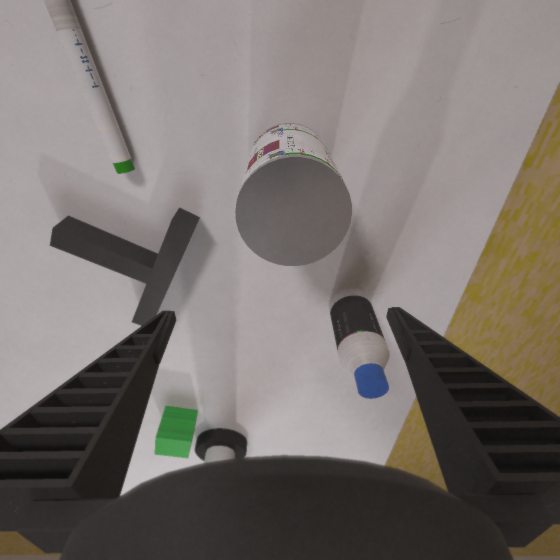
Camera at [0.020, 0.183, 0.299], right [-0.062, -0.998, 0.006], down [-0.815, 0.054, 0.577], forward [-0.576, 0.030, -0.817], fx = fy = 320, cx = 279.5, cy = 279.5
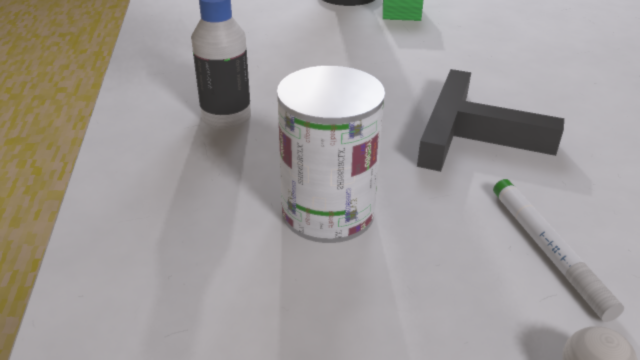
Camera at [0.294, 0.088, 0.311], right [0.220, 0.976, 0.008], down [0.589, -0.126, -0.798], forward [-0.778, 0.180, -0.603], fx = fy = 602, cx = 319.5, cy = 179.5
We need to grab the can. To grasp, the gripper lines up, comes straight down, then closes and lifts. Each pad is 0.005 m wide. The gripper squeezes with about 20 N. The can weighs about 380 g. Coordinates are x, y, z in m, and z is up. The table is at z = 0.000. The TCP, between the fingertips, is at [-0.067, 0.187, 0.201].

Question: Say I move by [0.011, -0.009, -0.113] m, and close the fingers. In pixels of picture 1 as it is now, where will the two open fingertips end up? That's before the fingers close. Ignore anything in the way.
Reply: [228, 189] and [355, 188]

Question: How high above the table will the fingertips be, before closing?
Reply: 0.087 m

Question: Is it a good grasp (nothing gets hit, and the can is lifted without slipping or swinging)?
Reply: Yes.
